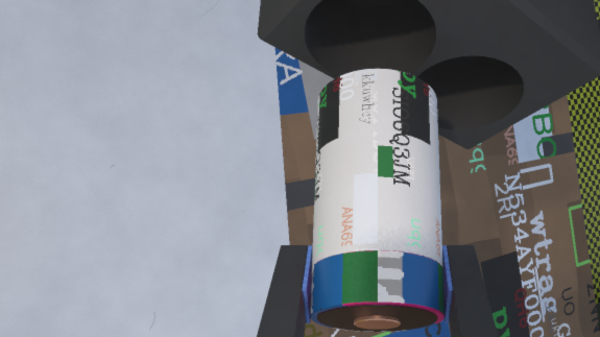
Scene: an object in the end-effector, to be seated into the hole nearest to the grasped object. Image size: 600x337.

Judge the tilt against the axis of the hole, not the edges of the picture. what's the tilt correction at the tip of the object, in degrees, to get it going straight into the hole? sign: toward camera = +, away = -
-4°
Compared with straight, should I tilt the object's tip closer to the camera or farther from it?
Farther from the camera.
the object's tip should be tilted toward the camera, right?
no
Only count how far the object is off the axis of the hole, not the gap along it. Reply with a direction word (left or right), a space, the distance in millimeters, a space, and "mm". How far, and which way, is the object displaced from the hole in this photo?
right 1.9 mm
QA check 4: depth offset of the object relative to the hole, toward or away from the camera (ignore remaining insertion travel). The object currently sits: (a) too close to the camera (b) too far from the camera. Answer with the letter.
b
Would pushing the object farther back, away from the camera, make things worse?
Yes
